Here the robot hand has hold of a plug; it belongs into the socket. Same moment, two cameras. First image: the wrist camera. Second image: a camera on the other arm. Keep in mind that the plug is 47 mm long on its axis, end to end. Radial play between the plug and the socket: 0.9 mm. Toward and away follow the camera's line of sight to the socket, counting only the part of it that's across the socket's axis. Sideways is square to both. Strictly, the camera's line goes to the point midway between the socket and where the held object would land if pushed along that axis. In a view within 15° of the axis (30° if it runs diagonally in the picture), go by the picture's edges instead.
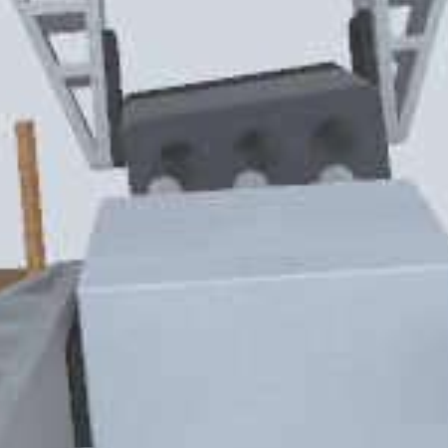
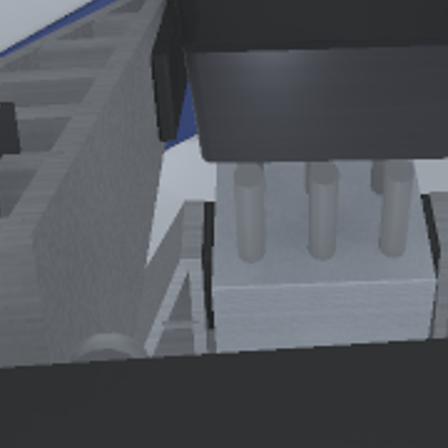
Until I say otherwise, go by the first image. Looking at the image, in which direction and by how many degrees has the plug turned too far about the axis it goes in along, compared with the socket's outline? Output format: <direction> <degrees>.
clockwise 4

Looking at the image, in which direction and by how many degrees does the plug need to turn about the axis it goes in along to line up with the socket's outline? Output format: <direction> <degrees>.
counterclockwise 4

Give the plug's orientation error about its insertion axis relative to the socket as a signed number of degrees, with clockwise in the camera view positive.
4°

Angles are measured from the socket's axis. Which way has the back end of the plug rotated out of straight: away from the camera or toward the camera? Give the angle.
Away from the camera, 3°

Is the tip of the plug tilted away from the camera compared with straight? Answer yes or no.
no

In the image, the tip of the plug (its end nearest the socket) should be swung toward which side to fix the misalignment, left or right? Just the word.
left

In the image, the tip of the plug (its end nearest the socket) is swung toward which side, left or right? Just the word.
right

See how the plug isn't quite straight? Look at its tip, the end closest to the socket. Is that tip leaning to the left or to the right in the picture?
Right

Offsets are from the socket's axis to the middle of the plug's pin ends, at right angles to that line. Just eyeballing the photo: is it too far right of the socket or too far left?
It's too far left.

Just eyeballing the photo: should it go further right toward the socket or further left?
It should go further right.

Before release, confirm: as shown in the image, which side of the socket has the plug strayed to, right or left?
Left
